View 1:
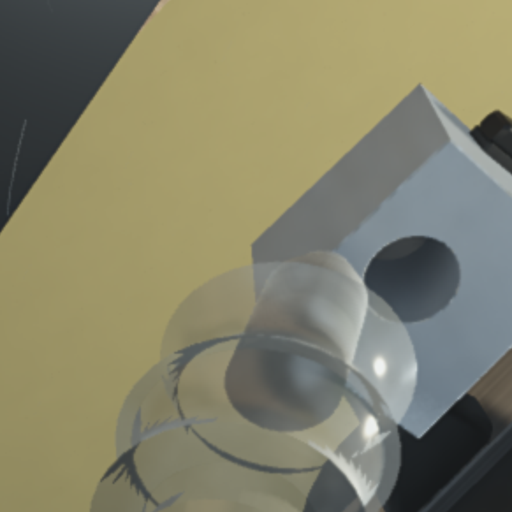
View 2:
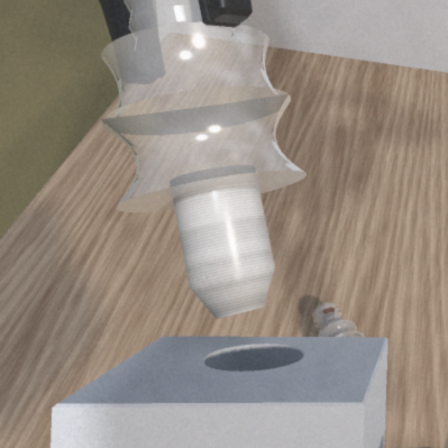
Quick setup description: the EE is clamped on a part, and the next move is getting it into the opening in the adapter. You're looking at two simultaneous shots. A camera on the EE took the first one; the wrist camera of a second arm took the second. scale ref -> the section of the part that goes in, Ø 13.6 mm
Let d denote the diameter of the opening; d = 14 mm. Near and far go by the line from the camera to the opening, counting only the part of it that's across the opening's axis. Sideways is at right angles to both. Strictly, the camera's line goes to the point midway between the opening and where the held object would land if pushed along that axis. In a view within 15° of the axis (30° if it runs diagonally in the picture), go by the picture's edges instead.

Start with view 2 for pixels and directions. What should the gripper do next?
Swing the part's rear end 12 degrees to the right and 12 degrees toward the viewer, pivoting on its tip. Shift the part 2.5 mm to the right and 13.1 mm toward the viewer. Then slide it straight in.
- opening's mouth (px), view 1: (412, 280)
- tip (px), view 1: (324, 273)
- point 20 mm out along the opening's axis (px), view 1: (437, 352)
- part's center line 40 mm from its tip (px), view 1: (248, 483)
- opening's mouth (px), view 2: (255, 356)
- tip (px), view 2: (240, 312)
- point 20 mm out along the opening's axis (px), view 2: (259, 225)
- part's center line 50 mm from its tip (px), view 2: (185, 31)
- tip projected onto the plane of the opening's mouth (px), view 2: (239, 335)
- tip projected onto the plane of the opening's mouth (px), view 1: (322, 261)

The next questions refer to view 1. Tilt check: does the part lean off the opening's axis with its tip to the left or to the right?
right

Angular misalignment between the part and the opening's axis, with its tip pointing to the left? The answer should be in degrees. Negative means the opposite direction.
-17

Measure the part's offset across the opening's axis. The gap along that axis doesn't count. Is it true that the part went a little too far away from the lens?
No

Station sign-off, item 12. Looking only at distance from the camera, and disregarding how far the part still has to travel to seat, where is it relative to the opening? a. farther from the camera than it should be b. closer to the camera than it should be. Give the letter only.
b
